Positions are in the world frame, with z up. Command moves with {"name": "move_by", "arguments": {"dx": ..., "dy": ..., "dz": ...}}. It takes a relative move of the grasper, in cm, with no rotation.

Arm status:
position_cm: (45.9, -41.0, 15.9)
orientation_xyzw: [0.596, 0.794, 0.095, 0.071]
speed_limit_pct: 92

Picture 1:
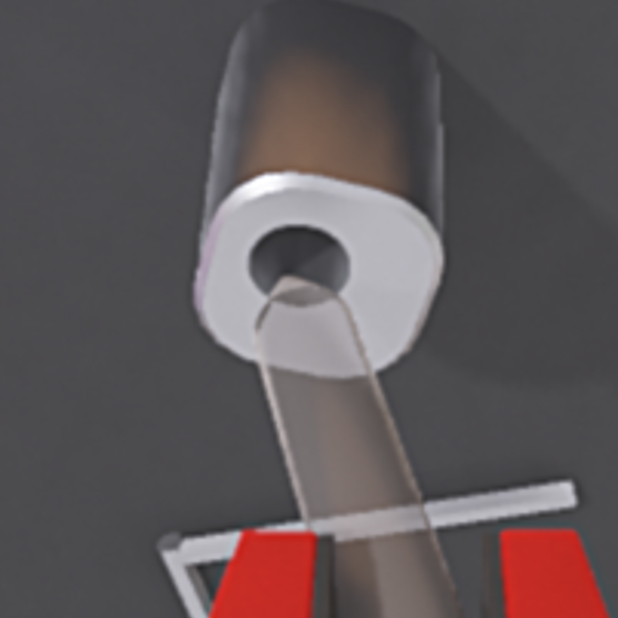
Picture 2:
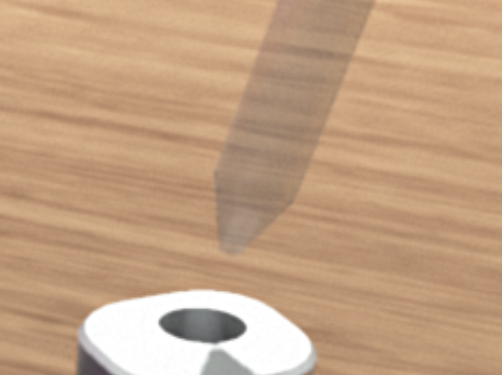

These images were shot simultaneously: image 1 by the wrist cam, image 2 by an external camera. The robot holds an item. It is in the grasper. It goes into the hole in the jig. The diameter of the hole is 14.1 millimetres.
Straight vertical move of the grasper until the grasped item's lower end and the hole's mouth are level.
{"name": "move_by", "arguments": {"dx": 0.0, "dy": 0.0, "dz": -1.1}}

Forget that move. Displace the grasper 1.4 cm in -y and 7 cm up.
{"name": "move_by", "arguments": {"dx": 0.0, "dy": -1.4, "dz": 7.0}}
